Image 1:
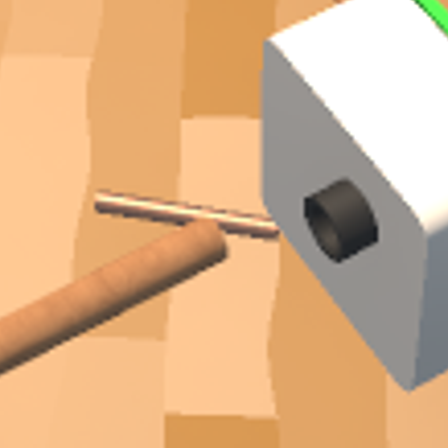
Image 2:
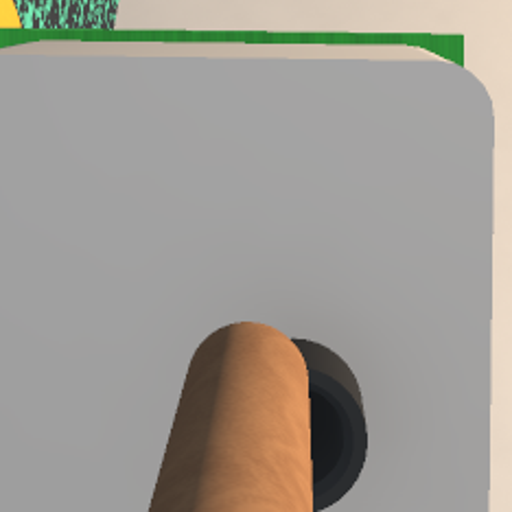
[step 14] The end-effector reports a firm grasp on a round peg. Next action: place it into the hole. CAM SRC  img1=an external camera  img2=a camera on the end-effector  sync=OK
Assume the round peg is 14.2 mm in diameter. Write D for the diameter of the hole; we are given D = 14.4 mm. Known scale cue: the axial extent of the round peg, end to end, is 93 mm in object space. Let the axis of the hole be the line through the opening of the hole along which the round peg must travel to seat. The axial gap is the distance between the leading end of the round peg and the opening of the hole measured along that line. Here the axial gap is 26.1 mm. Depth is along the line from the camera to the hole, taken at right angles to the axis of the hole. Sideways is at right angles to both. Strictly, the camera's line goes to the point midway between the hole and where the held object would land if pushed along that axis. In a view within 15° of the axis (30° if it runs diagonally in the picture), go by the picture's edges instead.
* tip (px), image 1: [215, 237]
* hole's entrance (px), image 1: [323, 229]
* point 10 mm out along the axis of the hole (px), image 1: [294, 244]
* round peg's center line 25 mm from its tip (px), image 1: [142, 274]
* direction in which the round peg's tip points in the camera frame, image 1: [0.86, -0.34, 0.37]
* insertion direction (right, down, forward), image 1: [0.86, -0.34, 0.37]
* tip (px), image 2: [247, 382]
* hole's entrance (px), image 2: [292, 441]
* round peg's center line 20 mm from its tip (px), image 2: [238, 454]
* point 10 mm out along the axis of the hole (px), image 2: [292, 472]
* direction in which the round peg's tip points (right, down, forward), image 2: [0.01, 0.00, 1.00]
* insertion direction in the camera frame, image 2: [0.01, 0.00, 1.00]
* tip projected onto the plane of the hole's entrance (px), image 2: [255, 317]
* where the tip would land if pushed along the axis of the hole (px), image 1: [290, 199]

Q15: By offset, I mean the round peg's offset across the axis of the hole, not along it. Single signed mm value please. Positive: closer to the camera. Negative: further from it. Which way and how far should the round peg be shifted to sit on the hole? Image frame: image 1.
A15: 13.5

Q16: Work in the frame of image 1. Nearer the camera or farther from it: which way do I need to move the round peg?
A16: Nearer the camera.

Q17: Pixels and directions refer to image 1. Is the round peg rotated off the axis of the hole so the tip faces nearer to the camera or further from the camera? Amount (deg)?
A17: 0 deg

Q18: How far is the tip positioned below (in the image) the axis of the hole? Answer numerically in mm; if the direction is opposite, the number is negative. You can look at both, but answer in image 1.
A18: -12.0

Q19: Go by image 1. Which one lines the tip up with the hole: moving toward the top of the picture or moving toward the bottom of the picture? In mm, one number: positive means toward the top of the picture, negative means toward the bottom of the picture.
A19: -12.0
